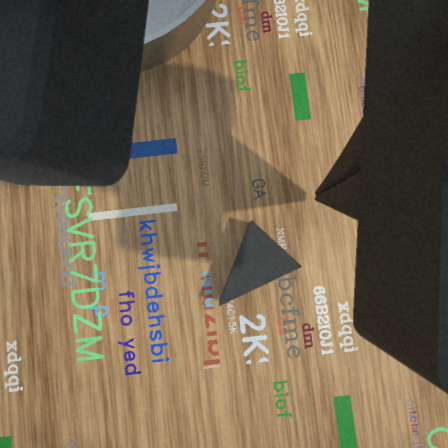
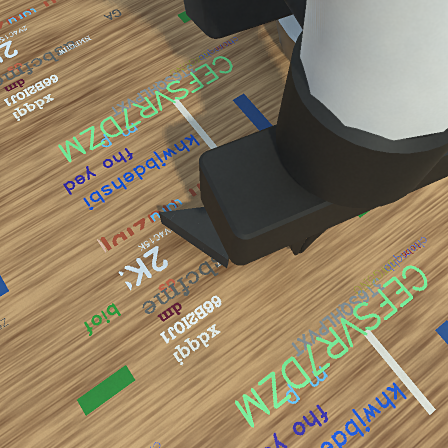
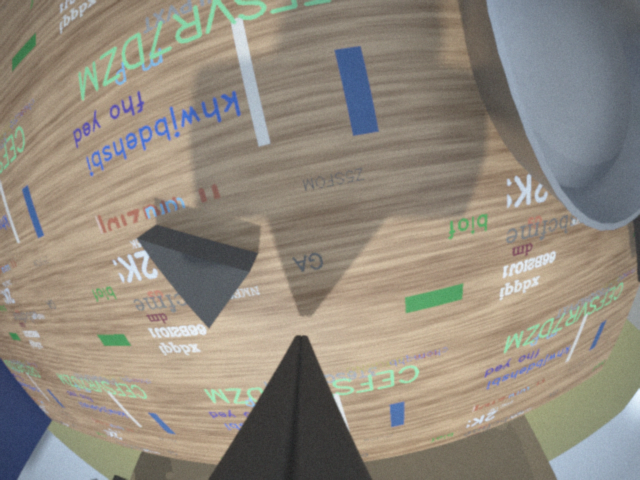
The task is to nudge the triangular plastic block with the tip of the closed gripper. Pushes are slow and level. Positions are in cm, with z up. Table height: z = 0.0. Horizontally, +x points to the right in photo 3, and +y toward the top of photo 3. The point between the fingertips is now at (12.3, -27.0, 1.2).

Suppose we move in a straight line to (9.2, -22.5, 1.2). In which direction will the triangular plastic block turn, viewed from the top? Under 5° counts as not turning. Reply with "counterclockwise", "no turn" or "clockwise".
counterclockwise

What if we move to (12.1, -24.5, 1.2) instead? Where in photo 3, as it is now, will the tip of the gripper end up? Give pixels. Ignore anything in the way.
(296, 298)

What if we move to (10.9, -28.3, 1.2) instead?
(276, 356)

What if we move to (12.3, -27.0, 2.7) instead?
(300, 360)
